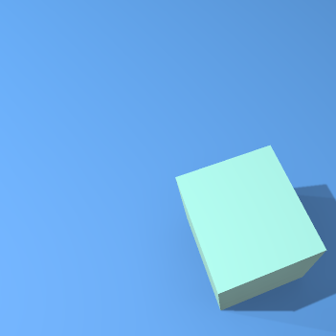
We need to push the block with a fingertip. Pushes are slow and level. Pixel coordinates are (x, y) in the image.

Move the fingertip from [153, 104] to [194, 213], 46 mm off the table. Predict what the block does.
It slides, and turns counterclockwise by about 30° (seen from above).

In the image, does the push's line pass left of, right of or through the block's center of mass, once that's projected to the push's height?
Left of it

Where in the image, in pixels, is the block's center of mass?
[244, 231]

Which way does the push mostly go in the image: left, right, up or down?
down
